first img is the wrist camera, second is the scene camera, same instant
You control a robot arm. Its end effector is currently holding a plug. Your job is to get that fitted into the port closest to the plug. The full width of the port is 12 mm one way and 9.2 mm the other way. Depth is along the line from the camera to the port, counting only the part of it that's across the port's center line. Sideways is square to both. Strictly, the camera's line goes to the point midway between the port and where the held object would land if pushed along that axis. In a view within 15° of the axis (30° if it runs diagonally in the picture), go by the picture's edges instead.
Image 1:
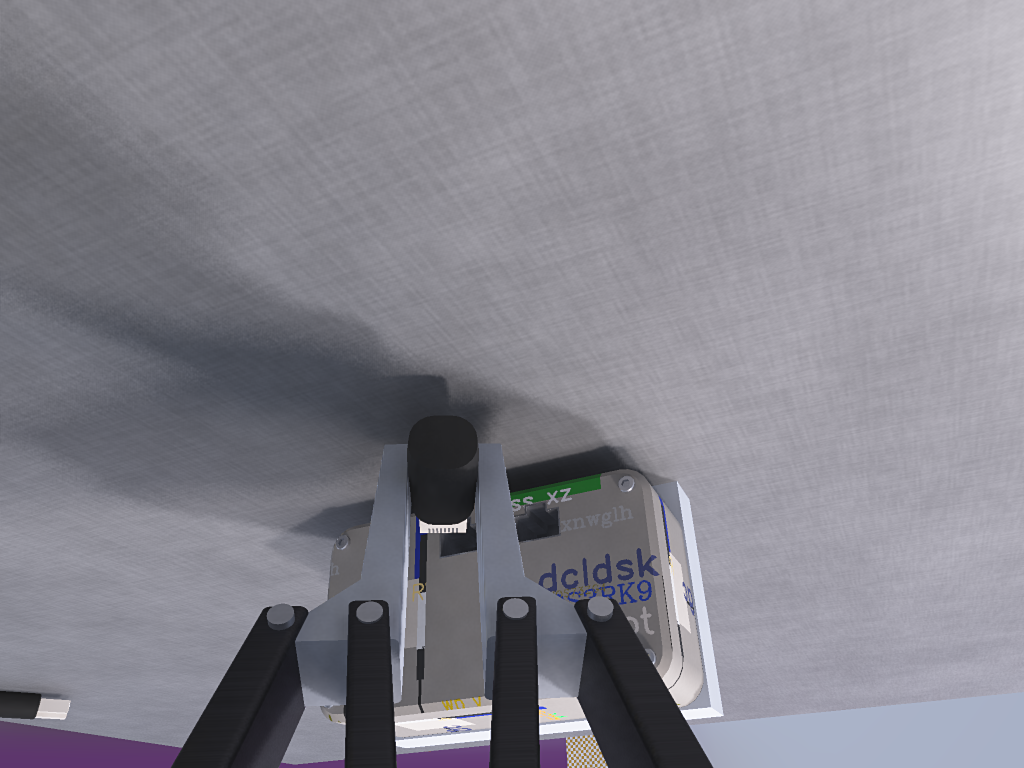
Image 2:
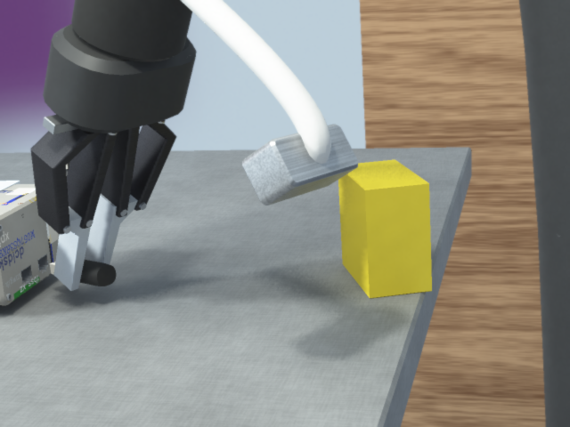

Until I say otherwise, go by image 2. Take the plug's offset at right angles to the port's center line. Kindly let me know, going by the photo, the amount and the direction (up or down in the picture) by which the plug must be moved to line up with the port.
Up, 2 mm

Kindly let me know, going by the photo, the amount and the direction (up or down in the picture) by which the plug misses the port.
Down, 2 mm

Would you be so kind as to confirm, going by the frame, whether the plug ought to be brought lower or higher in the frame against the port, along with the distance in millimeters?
Higher, 2 mm

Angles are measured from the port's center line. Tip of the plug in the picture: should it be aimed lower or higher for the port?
lower

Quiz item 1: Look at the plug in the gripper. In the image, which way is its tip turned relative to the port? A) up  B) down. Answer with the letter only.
A

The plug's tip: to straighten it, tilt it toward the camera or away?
Toward, by 28°.

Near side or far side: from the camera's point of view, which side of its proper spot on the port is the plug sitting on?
Far side

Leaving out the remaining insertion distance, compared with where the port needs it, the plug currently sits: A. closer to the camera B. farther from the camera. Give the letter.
B

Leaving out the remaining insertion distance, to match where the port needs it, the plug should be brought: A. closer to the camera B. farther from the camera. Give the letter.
A
